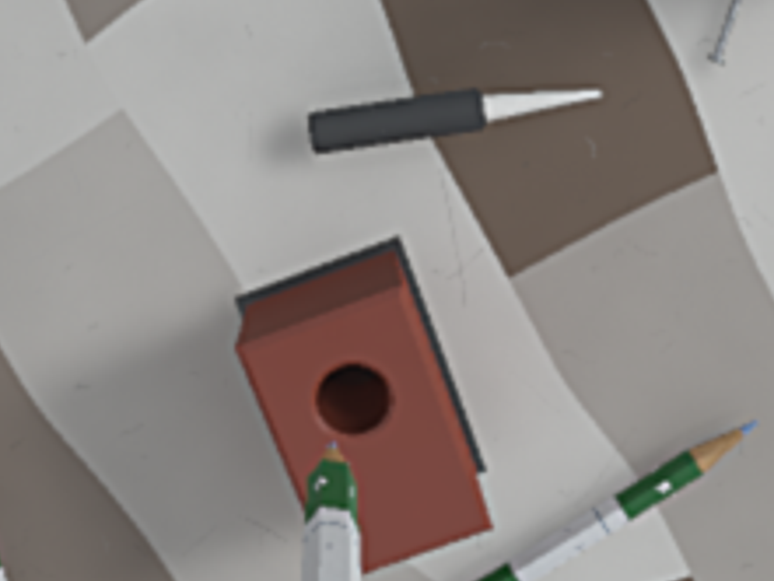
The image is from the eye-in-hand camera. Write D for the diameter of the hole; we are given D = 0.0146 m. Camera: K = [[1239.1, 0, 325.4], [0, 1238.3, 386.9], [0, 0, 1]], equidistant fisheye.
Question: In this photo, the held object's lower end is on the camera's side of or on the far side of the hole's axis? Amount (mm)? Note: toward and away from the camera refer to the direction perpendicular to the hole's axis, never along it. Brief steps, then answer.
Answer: Leading end at [332, 444], hole at [352, 401]
Gap along the axis ≈ 23.3 mm
Pushed straight in, it lands at [332, 405]
Its miss has a component of 3.4 px away from the camera
Scale that way ≈ 4.9 px/mm
Offset = 3.4 / 4.9 = 0.7 mm
Final answer: 0.7 mm to the far side
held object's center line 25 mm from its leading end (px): [331, 497]
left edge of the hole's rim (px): [315, 402]
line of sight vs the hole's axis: 17°
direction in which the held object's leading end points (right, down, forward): [0.01, -0.29, 0.96]
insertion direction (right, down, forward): [0.01, -0.29, 0.96]
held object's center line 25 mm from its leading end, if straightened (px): [331, 497]
